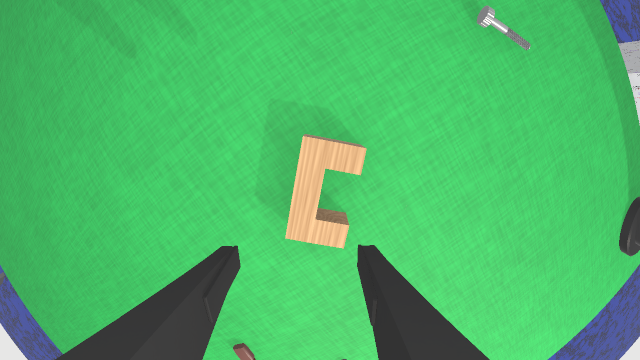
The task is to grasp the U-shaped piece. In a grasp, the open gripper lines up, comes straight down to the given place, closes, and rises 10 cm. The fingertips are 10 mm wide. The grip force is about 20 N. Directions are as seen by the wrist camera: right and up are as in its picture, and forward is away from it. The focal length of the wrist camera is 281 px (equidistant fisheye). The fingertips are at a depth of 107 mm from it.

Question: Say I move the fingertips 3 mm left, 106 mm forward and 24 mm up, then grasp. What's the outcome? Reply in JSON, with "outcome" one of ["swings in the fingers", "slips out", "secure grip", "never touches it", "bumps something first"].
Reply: {"outcome": "secure grip"}

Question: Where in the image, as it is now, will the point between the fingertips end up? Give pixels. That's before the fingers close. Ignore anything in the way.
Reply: (304, 187)

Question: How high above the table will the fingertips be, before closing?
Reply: 4 mm
